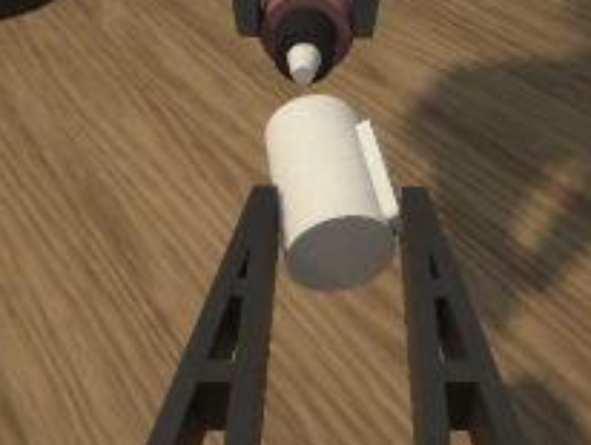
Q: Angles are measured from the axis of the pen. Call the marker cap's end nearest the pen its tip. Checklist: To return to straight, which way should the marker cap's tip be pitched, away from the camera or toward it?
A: The tip should be pitched 5° away from the camera.
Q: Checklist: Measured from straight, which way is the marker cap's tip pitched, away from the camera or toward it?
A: The tip is pitched 5° toward the camera.
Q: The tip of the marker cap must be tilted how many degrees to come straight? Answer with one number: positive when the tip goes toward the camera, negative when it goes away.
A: -5°
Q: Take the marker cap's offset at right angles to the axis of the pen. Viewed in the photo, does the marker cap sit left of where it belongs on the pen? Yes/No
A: No
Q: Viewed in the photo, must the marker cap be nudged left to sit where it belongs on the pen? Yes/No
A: Yes
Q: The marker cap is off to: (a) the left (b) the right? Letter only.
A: b
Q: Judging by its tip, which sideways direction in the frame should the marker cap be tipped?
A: Right
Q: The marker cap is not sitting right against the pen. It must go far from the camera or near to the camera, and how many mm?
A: Near to the camera, by 5 mm.
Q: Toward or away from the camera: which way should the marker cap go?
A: Toward the camera
